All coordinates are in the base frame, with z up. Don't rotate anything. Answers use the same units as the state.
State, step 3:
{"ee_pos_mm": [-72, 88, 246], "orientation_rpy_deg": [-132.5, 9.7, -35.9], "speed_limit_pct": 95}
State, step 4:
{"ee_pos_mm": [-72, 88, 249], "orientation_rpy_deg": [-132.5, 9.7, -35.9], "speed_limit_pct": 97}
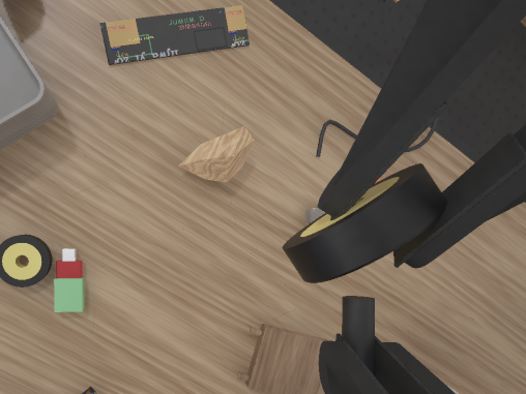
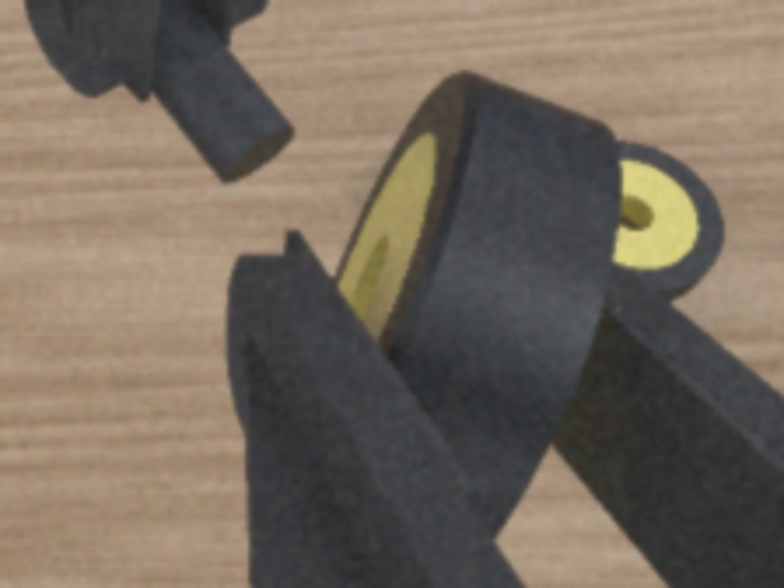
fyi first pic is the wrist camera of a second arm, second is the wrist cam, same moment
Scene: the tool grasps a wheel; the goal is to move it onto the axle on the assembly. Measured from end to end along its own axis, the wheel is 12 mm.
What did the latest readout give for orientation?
[-132.5, 9.7, -35.9]

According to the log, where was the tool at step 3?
[-72, 88, 246]
